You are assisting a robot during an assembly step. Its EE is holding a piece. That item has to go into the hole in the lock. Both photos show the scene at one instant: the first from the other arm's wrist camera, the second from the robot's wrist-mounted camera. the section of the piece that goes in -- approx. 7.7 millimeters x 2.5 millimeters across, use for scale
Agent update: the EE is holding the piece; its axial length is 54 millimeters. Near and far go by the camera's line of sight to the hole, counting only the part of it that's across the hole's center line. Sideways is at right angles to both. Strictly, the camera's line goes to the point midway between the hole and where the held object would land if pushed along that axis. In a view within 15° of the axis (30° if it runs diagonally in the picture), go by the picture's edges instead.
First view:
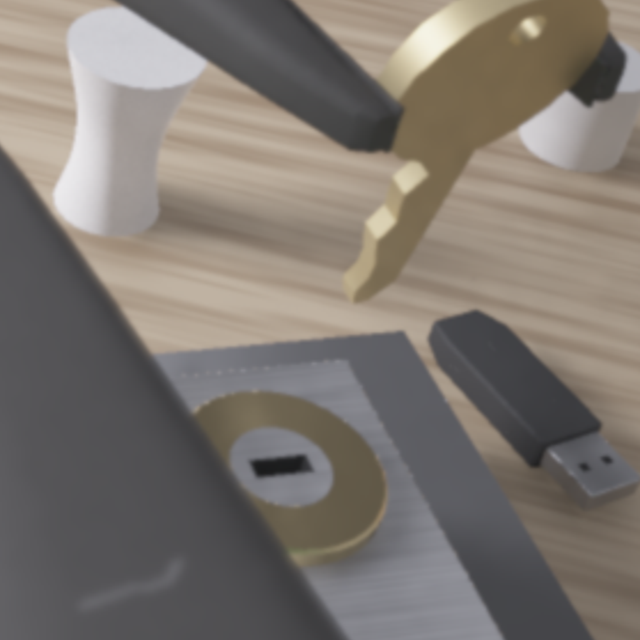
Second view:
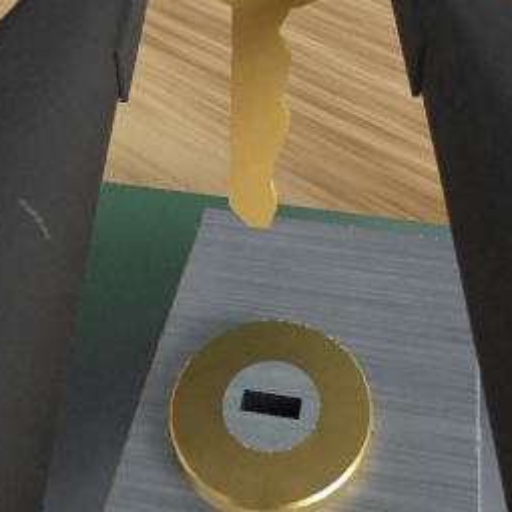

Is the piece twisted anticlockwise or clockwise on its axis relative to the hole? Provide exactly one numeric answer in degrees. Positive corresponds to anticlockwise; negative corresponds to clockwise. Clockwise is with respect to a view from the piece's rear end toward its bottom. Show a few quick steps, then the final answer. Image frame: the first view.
Across its bottom, its midline runs from [350, 285] to [360, 302]
Matched to the hole, that would run from [352, 285] to [359, 302]
So it's rolled about 11° anticlockwise
So: 11
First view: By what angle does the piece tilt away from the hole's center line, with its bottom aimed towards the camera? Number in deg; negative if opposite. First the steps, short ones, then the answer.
If it were straight, the piece would be seen about 50° from end-on
It's seen about 40° from end-on
Its rear end leans 50 - 40 = 10° nearer to the camera, so its bottom points further from the camera
So: -10
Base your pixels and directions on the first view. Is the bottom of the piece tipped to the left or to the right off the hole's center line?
left
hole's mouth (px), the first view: [281, 466]
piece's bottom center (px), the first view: [355, 294]
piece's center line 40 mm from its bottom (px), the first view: [481, 78]
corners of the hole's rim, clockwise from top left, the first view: [247, 460], [305, 453], [315, 472], [256, 478]
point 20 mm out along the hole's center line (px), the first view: [314, 361]
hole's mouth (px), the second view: [271, 404]
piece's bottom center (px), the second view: [259, 221]
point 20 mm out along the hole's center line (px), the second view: [269, 306]
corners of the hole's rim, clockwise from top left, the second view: [244, 389], [302, 398], [298, 420], [239, 410]
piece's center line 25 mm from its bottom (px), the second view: [264, 36]
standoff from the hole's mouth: 33.1 mm
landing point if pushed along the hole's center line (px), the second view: [262, 392]
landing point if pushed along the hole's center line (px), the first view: [296, 474]
